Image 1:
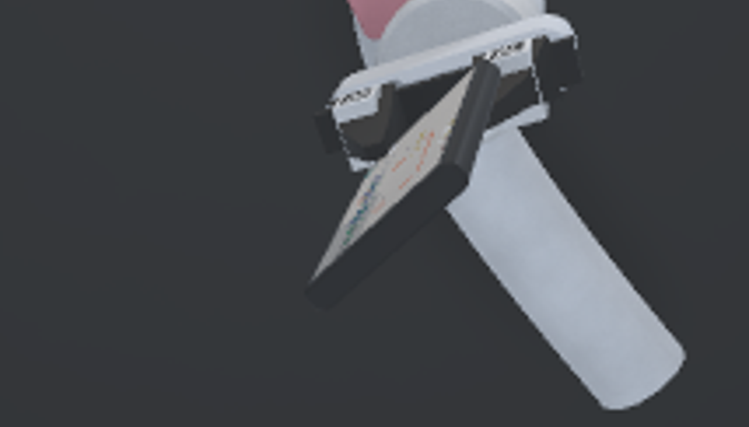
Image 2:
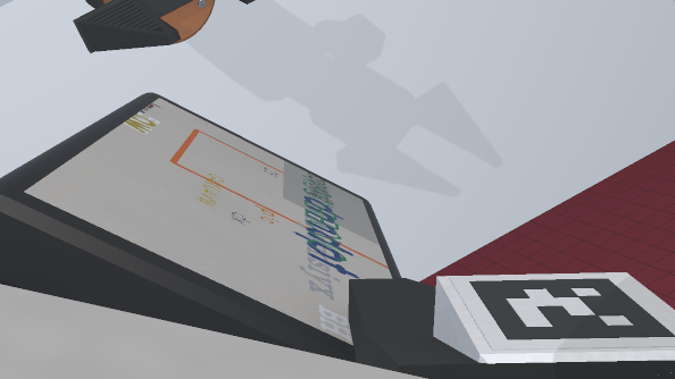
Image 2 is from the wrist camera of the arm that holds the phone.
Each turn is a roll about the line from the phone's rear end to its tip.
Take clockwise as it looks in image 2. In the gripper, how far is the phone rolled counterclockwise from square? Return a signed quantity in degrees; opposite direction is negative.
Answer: -28
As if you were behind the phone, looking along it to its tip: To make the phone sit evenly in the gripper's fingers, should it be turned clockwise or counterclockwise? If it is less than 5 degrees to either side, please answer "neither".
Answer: counterclockwise
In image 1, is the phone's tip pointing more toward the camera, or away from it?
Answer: toward
